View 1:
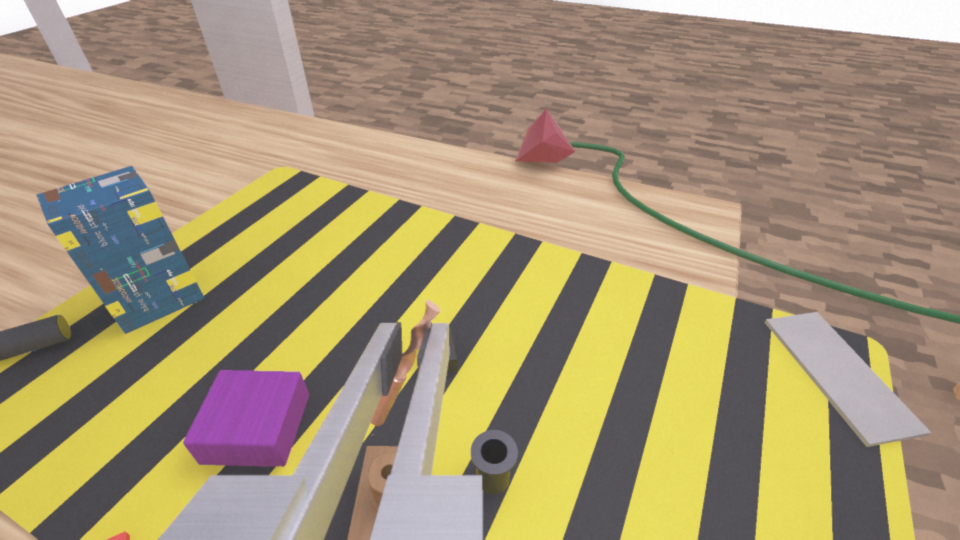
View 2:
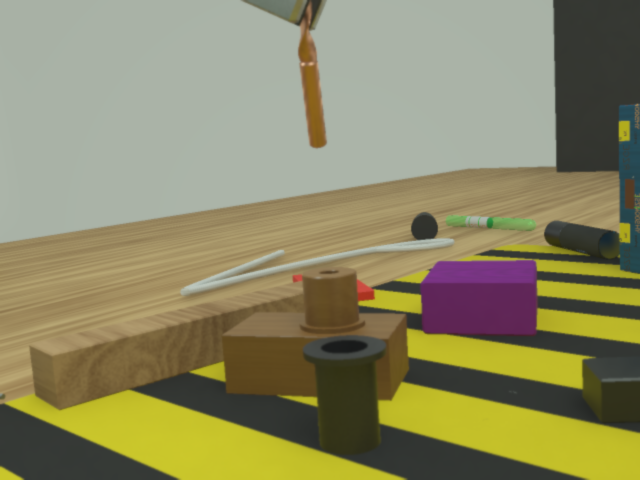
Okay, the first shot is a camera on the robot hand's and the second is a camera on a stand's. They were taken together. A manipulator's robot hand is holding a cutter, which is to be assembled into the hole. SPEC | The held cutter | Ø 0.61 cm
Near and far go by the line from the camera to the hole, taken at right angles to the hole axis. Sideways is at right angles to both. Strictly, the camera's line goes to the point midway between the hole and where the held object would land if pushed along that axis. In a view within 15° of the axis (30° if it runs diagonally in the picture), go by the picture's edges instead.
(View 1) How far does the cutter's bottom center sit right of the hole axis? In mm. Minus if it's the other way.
0.3
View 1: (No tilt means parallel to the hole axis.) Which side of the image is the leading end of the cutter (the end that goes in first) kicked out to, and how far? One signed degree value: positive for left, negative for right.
23°
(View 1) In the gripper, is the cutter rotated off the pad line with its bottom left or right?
left
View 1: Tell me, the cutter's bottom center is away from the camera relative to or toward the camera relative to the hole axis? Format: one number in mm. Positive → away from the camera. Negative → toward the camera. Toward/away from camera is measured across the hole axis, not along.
-1.0
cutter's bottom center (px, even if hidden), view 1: (376, 419)
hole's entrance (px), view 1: (388, 471)
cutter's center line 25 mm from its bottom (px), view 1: (395, 381)
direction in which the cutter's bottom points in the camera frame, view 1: [-0.39, 0.73, 0.56]
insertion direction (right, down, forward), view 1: [0.00, 0.75, 0.66]
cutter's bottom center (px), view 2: (318, 145)
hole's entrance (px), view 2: (329, 271)
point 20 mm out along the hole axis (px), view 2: (325, 215)
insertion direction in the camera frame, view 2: [0.06, 0.99, 0.14]
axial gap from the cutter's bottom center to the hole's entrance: 44.0 mm
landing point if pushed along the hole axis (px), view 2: (326, 272)
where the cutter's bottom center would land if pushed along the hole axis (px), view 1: (389, 473)
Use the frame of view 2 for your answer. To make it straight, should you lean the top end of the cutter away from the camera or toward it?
away
